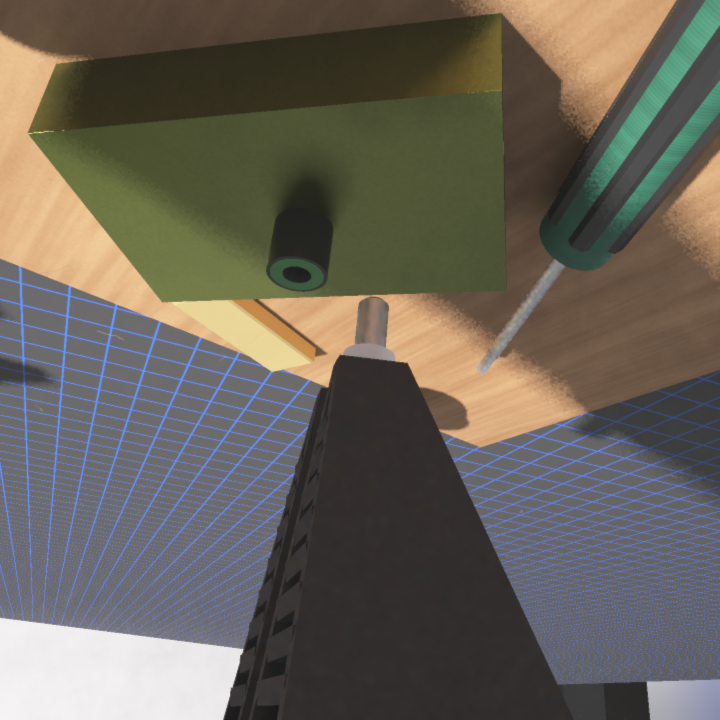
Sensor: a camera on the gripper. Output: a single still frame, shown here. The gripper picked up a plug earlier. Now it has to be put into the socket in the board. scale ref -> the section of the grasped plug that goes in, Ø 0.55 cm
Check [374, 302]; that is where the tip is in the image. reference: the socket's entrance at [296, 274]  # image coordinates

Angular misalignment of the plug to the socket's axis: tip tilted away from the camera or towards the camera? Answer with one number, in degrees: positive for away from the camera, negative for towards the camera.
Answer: 0
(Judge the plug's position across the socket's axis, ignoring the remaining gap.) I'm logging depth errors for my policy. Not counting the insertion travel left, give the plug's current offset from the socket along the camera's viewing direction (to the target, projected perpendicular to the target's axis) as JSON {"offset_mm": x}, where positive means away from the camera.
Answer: {"offset_mm": -12.4}
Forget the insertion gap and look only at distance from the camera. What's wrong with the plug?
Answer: Too close to the camera.
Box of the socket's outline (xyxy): [282, 266, 311, 282]
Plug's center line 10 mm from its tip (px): [369, 351]
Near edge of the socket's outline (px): [297, 266]
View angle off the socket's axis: 56°
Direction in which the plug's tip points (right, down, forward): [0.09, -0.88, 0.46]
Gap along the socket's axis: 12.0 mm
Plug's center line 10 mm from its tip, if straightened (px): [369, 351]
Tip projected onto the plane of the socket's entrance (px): [378, 247]
